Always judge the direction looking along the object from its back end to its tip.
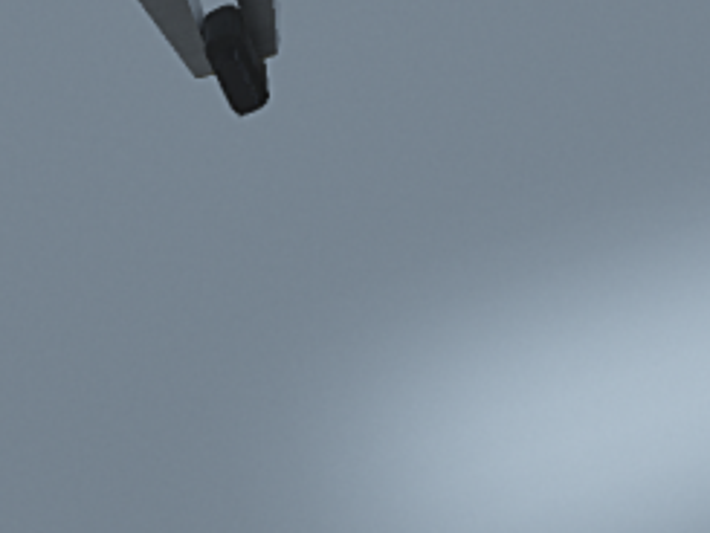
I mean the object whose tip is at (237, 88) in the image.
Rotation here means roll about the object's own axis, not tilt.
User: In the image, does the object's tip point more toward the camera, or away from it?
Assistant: toward
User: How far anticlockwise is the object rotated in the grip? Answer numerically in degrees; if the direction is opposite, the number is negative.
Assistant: -6
